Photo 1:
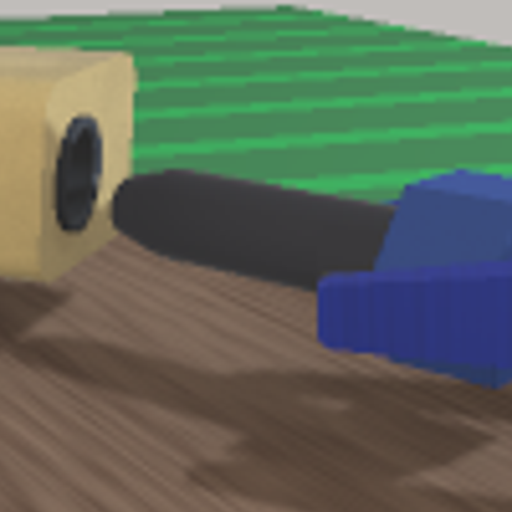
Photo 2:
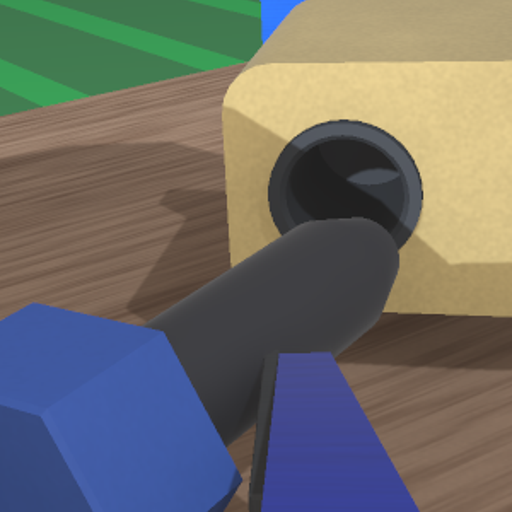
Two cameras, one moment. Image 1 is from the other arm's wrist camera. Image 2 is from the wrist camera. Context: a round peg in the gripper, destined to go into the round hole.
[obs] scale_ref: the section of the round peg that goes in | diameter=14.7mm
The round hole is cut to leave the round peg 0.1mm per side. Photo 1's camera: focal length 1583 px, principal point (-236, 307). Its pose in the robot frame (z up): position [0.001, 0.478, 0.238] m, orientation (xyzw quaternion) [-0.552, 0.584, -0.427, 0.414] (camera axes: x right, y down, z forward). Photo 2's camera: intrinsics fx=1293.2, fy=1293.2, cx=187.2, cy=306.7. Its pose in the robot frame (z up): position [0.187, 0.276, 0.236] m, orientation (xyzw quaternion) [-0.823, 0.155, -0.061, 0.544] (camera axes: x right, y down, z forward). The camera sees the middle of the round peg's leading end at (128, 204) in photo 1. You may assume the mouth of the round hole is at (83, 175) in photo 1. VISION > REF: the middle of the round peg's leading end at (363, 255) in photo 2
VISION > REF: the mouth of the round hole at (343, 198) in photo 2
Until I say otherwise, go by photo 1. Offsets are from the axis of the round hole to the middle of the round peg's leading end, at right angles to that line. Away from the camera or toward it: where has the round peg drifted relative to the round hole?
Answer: Away from it

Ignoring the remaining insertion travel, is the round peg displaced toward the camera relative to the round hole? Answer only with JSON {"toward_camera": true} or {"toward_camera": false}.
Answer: {"toward_camera": false}

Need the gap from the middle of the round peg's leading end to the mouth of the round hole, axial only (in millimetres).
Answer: 7 mm

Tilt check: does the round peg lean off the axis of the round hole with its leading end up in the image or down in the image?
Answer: up

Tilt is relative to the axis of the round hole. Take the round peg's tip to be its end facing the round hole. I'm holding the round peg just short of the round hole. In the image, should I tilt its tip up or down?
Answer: Down

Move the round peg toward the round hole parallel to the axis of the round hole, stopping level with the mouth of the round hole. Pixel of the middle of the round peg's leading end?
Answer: (88, 200)

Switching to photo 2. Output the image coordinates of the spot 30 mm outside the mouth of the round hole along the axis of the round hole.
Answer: (306, 293)

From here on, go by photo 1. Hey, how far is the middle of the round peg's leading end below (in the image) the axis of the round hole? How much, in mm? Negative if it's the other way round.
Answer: 4

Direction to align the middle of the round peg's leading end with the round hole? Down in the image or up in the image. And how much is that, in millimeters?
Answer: up, 4 mm

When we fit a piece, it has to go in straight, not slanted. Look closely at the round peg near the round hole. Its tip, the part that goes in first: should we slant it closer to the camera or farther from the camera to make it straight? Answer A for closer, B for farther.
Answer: A

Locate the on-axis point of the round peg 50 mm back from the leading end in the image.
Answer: (418, 263)

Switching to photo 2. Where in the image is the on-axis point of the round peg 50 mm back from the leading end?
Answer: (115, 436)

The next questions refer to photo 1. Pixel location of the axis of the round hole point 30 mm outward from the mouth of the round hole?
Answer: (271, 193)

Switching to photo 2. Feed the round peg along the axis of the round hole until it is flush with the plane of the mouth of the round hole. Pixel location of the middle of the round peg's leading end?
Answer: (370, 234)

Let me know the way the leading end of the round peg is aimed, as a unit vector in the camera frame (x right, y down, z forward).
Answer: [0.56, -0.36, 0.74]

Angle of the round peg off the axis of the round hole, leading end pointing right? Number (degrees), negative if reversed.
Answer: 19

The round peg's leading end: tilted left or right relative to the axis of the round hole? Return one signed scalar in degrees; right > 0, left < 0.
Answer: 19
